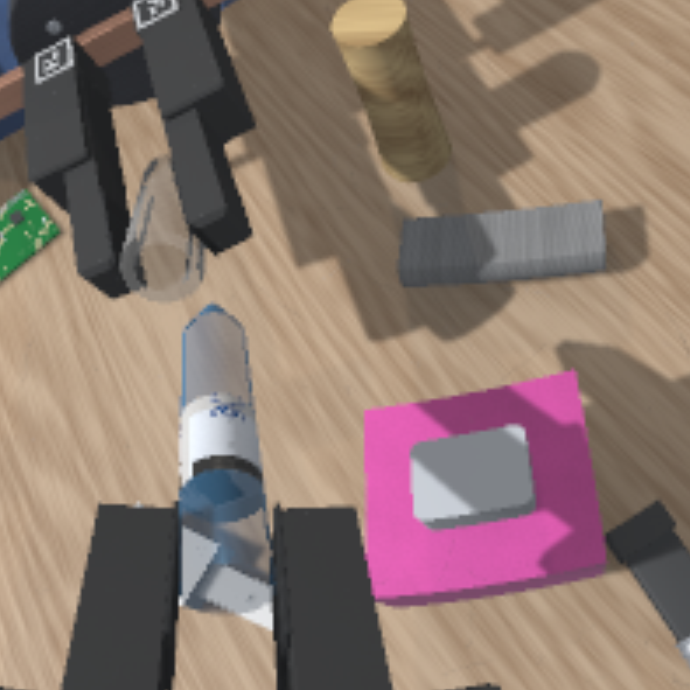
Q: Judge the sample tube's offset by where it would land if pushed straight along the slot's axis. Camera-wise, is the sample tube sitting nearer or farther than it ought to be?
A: nearer

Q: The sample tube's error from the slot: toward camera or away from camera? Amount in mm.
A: Toward camera, 1.7 mm.

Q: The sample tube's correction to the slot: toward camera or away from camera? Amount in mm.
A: Away from camera, 1.7 mm.

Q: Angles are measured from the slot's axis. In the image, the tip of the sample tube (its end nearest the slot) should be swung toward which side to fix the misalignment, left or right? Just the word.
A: right

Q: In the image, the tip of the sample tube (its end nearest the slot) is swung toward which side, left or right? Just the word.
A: left

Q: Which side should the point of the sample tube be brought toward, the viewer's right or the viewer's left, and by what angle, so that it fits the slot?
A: The viewer's right, 2°

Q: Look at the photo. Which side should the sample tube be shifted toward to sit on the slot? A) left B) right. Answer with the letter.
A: A

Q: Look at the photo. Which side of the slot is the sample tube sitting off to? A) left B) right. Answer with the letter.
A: B
